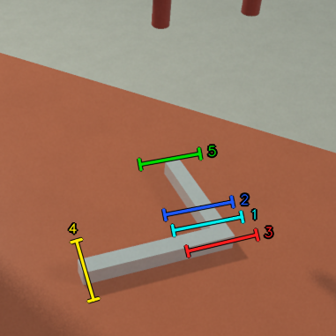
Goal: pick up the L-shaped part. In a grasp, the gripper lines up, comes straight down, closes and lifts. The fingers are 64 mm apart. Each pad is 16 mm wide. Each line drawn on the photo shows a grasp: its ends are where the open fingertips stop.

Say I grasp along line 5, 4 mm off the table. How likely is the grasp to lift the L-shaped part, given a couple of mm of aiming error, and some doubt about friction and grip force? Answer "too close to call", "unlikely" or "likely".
unlikely
